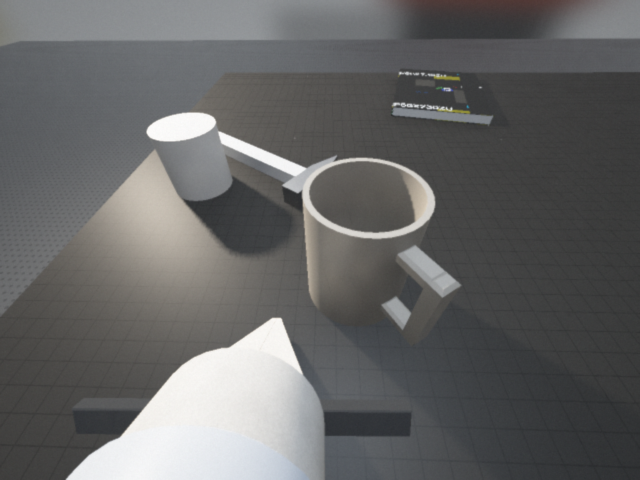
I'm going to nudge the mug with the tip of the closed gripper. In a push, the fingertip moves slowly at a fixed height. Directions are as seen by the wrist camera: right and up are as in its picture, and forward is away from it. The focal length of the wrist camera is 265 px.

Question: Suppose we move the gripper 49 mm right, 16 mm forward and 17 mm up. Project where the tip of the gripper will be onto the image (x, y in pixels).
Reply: (347, 291)

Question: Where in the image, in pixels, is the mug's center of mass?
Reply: (364, 258)

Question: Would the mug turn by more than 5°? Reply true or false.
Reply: false
